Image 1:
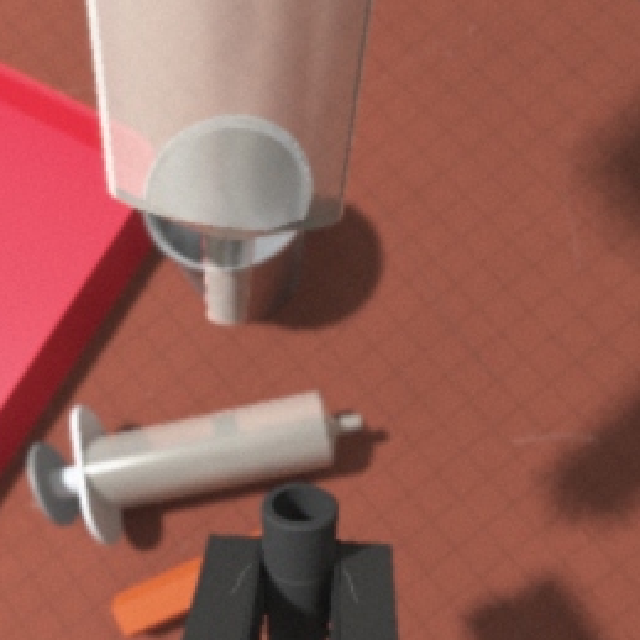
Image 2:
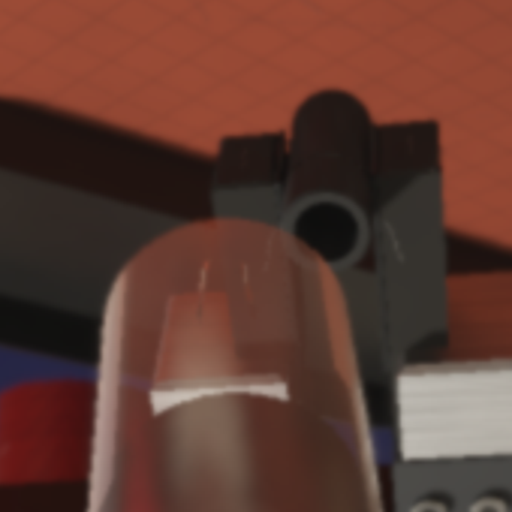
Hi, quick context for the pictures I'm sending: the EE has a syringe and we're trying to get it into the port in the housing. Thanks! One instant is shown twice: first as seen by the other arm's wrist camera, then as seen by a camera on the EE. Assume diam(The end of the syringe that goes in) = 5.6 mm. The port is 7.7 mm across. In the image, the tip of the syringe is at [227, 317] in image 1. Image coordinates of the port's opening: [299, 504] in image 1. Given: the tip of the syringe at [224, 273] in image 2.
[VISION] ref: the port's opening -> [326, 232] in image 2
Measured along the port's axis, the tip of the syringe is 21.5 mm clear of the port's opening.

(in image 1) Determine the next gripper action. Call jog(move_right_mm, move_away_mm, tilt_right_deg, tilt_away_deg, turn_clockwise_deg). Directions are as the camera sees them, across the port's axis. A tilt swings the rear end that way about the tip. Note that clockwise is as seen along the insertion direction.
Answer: jog(8.5, -7.9, -6, 1, 0)
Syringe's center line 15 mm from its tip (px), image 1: [230, 158]
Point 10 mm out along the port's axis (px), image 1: [301, 438]
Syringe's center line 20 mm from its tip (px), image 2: [228, 375]
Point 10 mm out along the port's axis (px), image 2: [323, 273]
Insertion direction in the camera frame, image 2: [0.07, -0.61, 0.79]
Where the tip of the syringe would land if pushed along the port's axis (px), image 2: [238, 184]
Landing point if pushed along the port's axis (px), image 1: [238, 472]

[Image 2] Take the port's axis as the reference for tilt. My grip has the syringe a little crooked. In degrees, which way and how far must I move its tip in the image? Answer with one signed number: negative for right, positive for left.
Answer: -6°

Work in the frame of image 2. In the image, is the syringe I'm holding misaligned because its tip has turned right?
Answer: No

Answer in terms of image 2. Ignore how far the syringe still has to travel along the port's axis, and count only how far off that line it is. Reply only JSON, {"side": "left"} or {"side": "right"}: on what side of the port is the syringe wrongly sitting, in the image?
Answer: {"side": "left"}

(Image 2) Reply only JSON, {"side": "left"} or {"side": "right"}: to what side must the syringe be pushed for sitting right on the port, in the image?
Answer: {"side": "right"}
